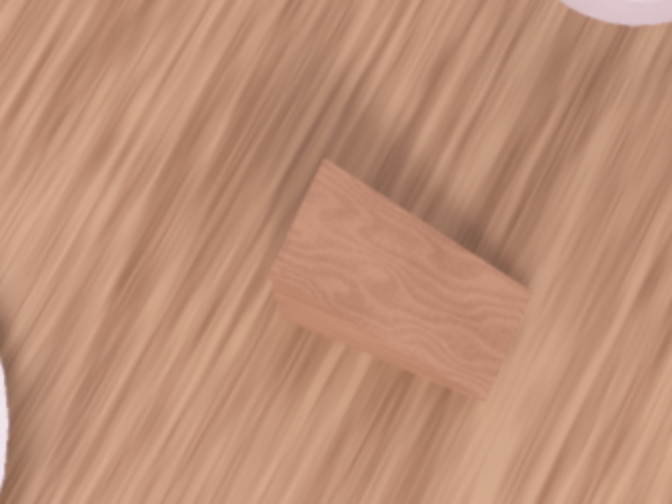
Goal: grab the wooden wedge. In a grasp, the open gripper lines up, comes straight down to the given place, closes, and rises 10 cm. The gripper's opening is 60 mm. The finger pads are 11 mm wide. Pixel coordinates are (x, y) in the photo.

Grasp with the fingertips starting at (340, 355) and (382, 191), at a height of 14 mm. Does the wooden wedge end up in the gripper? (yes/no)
yes
